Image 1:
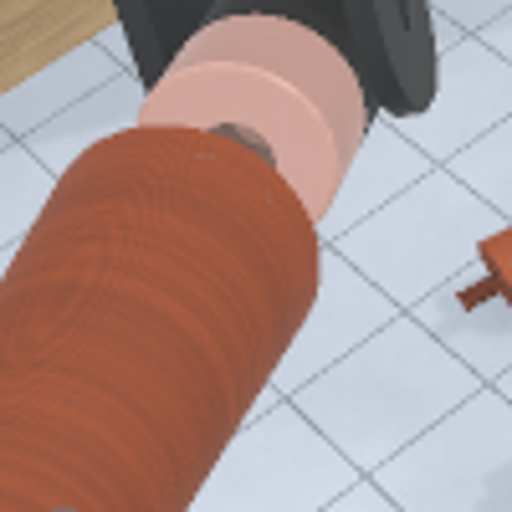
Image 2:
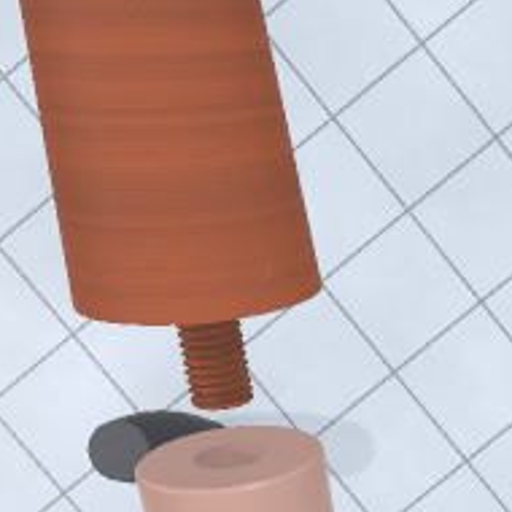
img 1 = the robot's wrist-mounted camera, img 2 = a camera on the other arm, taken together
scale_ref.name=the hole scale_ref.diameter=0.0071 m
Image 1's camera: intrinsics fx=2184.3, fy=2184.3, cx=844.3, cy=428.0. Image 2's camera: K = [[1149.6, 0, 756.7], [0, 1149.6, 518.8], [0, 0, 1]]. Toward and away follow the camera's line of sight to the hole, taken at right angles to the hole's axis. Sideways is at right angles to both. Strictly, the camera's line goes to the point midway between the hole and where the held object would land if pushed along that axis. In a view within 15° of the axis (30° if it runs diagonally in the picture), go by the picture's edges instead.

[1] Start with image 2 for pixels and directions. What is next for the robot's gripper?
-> It's lined up and straight, so guide it straight in.
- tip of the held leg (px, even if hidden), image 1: (219, 193)
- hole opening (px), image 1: (235, 160)
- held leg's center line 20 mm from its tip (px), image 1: (153, 301)
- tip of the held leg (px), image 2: (223, 401)
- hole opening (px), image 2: (231, 455)
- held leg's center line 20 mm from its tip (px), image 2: (183, 199)
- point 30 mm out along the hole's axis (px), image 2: (170, 153)
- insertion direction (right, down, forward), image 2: [-0.01, 0.90, 0.43]
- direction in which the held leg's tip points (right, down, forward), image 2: [-0.02, 0.90, 0.43]
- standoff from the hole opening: 5.8 mm
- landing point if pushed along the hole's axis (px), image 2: (233, 453)
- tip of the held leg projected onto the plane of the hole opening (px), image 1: (236, 165)
